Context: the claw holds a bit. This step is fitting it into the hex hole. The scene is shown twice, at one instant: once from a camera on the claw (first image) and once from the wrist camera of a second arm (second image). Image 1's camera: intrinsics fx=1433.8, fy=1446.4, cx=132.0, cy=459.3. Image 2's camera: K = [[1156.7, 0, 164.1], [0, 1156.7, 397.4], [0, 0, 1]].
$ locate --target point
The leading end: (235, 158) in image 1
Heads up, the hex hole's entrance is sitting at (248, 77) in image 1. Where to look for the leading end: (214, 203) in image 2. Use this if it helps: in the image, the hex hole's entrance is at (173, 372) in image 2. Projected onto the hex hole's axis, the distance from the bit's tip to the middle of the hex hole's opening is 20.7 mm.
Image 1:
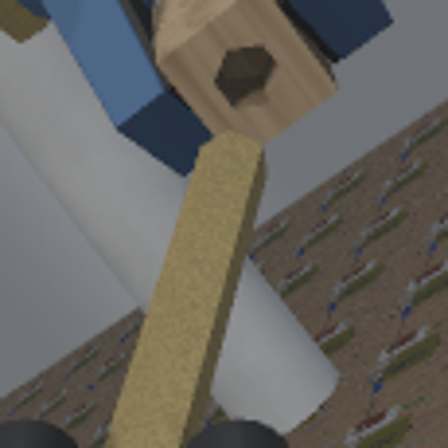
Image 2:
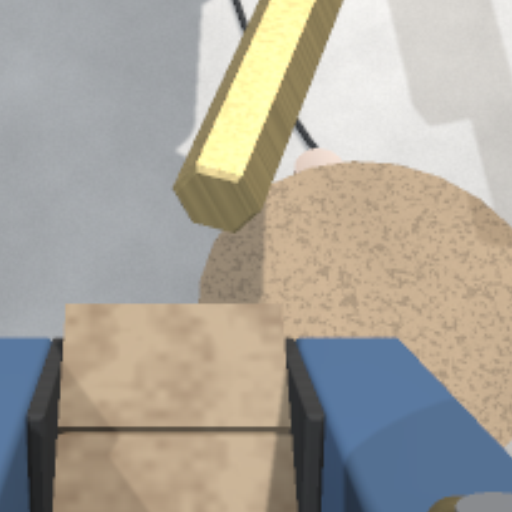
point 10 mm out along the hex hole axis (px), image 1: (254, 105)
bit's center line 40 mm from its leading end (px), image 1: (171, 375)
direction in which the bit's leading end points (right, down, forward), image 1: [0.22, -0.72, 0.66]
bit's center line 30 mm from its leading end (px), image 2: (291, 23)
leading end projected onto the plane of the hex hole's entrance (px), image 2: (220, 372)
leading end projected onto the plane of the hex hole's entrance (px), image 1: (223, 95)
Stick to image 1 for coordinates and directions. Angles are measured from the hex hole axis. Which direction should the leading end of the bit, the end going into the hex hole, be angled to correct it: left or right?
left
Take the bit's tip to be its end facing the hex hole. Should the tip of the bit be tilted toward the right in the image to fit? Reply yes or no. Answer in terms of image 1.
no
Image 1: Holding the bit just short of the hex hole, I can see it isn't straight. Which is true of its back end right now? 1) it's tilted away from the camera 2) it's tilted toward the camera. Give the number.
1
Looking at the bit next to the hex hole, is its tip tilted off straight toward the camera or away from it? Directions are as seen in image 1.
Its tip is tilted off toward the camera.
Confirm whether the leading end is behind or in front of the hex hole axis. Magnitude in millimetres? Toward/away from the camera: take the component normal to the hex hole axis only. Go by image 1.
behind, 2 mm
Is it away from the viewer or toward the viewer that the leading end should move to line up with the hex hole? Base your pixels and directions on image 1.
toward
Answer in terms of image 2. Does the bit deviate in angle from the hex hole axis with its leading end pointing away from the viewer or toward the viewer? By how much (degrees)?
toward, 1.4°
